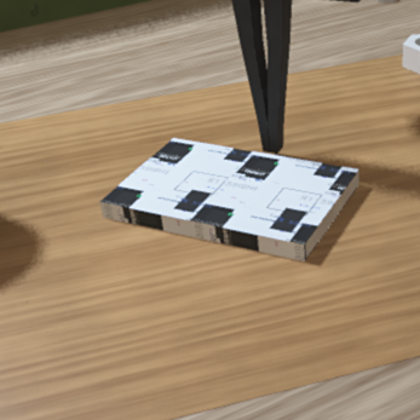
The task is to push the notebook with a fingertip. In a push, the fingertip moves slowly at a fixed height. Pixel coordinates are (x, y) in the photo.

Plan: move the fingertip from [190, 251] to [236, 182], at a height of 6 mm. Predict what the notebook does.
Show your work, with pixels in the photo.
In the photo, it goes mostly up.
The center of mass is at [232, 193].
The push's line passes through the center of mass.
Pushing up, through the center of mass, slides it with almost no turn.
Answer: It slides along with almost no turn.
